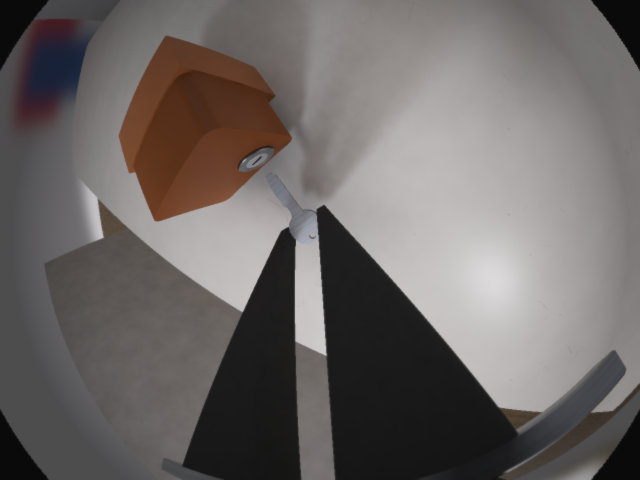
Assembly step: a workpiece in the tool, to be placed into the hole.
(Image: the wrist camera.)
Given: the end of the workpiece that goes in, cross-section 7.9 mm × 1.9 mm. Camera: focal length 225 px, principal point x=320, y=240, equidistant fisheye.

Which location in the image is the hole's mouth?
x=256, y=160
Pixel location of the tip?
x=267, y=174
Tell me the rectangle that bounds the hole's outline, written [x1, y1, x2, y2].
[251, 156, 262, 165]
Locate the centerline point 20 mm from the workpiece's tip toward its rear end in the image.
x=288, y=202
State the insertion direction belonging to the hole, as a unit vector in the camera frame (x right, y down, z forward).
[-0.52, -0.85, -0.08]
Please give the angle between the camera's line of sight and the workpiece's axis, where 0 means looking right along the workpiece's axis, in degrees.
83
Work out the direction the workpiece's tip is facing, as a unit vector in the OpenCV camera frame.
[-0.58, -0.77, -0.26]
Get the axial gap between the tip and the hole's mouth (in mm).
11
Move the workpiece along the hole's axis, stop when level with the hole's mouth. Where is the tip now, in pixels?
x=257, y=159
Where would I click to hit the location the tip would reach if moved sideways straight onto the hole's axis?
x=265, y=175
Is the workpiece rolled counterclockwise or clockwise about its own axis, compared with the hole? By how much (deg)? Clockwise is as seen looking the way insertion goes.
Unclear from this view: somewhere between 26° clockwise and 8° counterclockwise. I'd look again from closer, or from another side.
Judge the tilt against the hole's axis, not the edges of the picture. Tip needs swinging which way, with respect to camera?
Away from the camera.
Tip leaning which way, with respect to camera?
Toward the camera.
